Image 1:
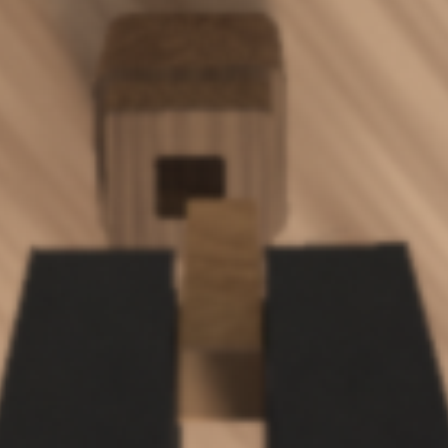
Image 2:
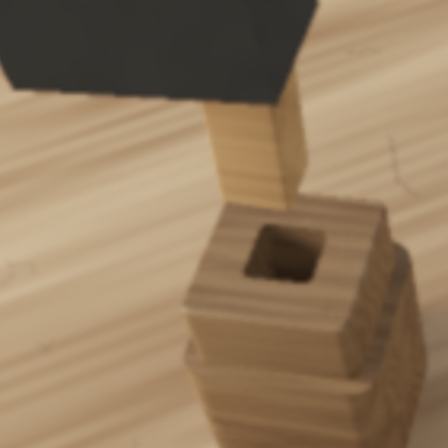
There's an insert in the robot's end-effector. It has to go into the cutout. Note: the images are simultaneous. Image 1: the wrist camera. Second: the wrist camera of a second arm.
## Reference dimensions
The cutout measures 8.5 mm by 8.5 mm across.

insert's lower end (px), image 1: (223, 230)
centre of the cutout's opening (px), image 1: (189, 187)
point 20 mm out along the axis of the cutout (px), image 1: (186, 259)
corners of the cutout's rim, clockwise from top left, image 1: (152, 155), (225, 154), (226, 219), (154, 220)
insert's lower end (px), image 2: (266, 182)
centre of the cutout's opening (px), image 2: (285, 253)
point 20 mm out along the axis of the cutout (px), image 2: (253, 133)
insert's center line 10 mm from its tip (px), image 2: (254, 115)
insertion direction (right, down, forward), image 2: [0.03, 0.65, 0.76]
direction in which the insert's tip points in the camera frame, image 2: [-0.04, 0.64, 0.76]
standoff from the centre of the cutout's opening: 16.8 mm
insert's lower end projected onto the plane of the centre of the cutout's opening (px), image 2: (293, 280)
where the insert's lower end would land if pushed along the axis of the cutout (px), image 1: (222, 171)
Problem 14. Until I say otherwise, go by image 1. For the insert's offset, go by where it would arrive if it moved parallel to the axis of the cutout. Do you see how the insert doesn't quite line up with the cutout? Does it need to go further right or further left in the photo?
It needs to go further left.
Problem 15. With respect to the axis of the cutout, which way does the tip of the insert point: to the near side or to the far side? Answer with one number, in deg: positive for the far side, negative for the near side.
4
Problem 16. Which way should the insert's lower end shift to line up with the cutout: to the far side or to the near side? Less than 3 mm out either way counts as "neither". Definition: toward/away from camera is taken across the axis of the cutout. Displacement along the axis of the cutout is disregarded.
neither
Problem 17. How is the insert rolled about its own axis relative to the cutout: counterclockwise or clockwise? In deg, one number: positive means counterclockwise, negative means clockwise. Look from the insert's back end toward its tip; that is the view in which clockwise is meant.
0
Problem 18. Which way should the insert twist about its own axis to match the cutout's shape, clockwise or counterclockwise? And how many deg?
0 degrees
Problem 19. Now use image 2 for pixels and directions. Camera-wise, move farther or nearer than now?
Farther
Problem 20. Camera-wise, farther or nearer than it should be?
Nearer
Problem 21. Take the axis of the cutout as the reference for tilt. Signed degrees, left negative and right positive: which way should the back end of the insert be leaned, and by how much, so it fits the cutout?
-4°
